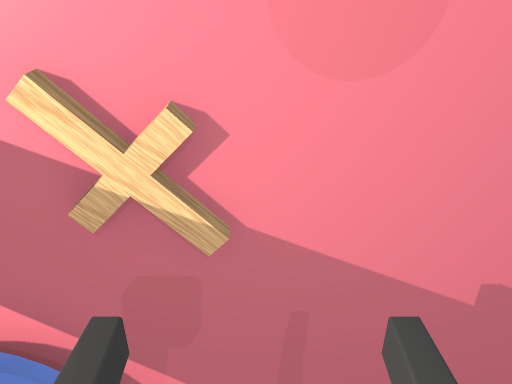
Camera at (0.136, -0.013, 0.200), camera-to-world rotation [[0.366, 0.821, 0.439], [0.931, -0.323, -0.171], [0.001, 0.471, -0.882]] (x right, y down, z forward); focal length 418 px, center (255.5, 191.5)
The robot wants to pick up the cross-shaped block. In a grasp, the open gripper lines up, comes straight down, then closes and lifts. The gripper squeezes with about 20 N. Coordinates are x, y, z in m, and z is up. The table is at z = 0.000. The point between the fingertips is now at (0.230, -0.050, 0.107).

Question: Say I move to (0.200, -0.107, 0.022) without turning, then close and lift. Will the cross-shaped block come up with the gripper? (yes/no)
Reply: no

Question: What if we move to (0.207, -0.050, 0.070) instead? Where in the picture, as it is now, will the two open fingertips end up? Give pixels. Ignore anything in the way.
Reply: (122, 216) and (343, 216)

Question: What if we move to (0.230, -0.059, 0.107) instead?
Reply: (101, 343) and (357, 343)

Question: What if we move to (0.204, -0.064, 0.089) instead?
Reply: (61, 253) and (308, 253)

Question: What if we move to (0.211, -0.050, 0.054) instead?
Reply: (138, 204) and (338, 204)
